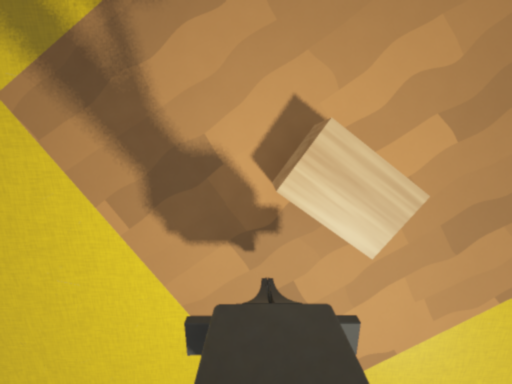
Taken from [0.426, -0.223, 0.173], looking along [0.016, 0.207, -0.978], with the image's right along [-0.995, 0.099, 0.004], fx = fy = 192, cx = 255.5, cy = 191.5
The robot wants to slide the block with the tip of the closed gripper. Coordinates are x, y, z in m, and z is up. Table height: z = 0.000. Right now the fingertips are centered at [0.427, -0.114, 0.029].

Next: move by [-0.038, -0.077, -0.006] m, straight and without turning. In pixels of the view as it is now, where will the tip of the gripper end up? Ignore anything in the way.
[305, 187]

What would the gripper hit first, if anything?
The block
